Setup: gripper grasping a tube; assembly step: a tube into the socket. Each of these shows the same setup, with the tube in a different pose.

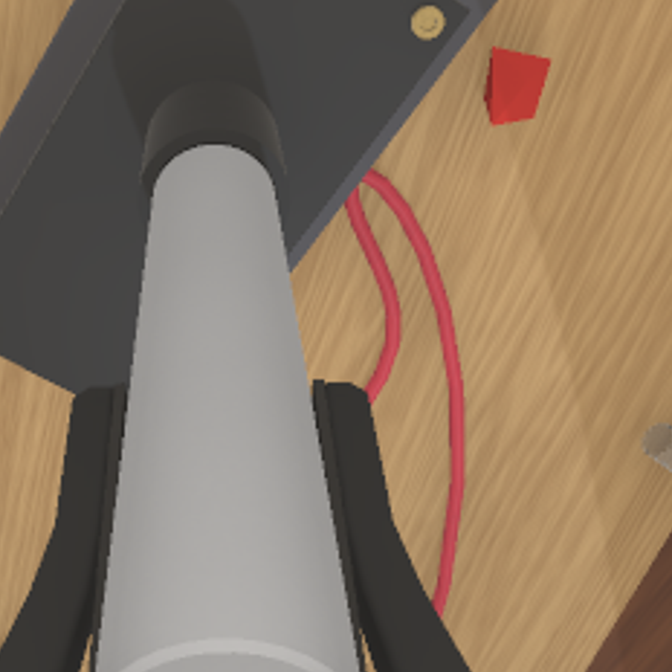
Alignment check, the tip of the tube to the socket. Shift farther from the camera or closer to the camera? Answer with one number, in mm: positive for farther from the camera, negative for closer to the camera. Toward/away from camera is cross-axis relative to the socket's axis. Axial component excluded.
0.0

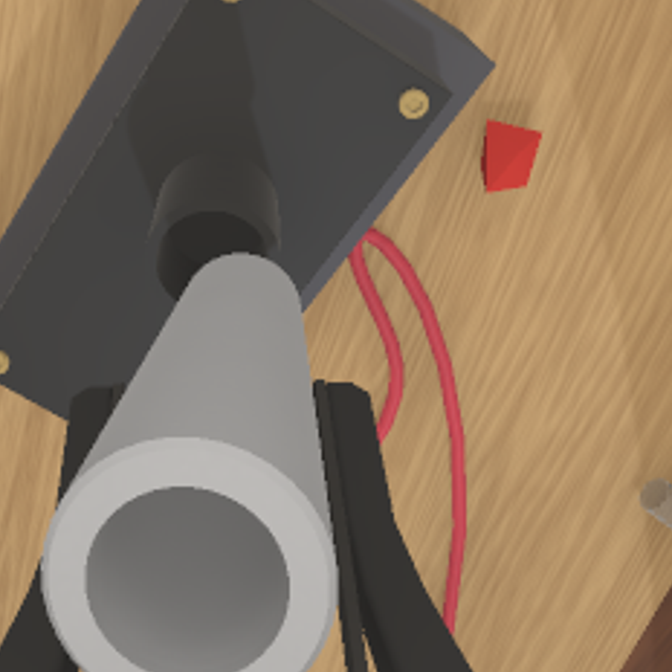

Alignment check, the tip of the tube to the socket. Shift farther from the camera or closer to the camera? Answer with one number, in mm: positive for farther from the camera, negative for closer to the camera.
-1.9

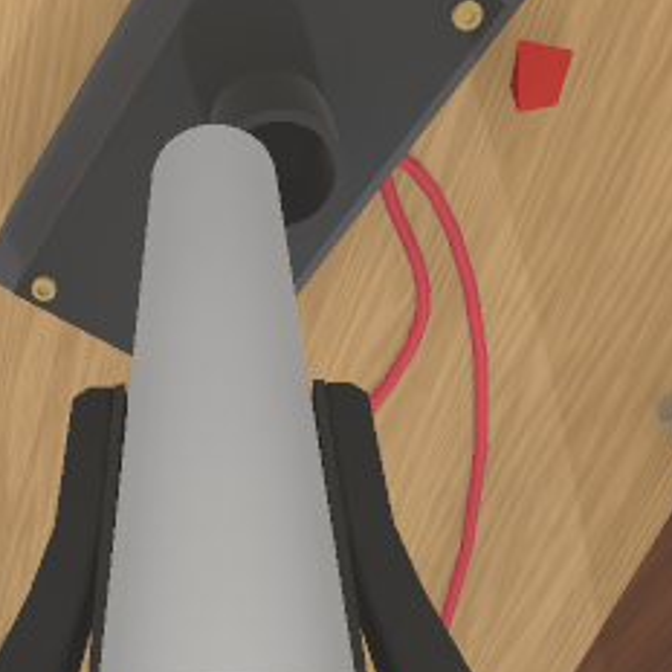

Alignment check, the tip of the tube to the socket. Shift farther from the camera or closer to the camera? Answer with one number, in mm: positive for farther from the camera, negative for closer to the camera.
8.2

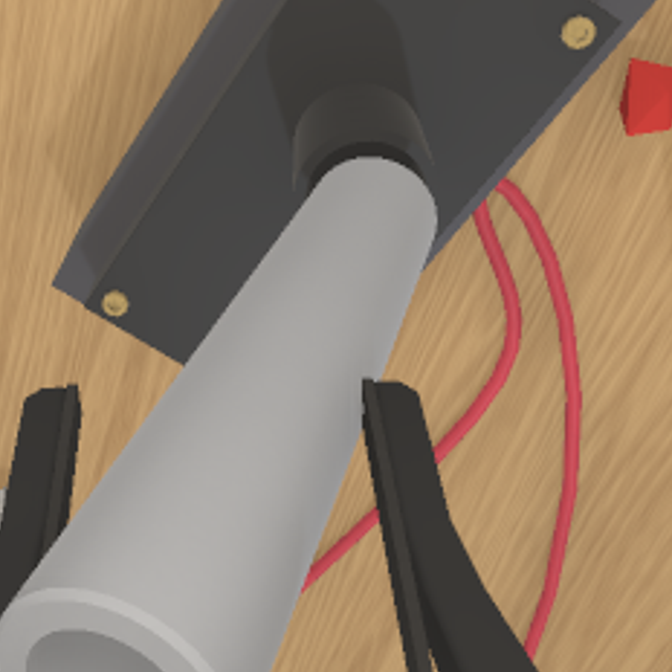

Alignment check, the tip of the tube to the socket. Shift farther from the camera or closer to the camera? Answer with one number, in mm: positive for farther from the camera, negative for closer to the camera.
2.0

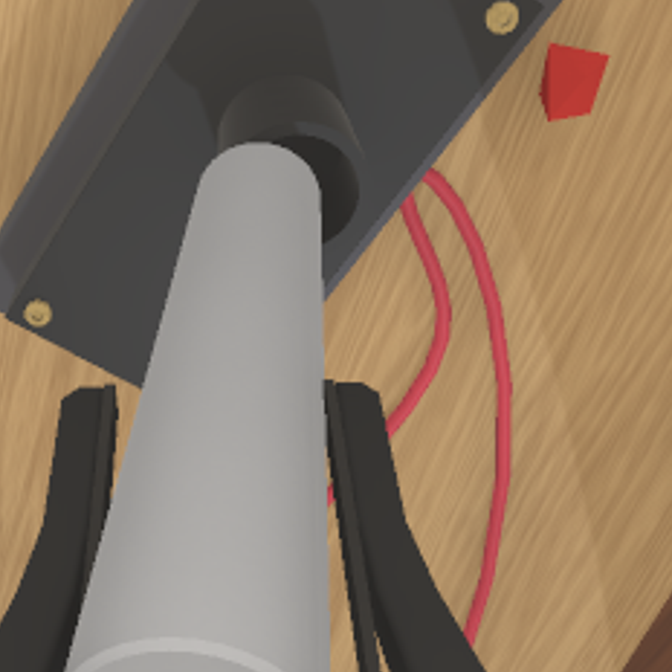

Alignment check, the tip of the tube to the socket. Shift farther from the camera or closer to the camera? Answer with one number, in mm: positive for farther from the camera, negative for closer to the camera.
1.5
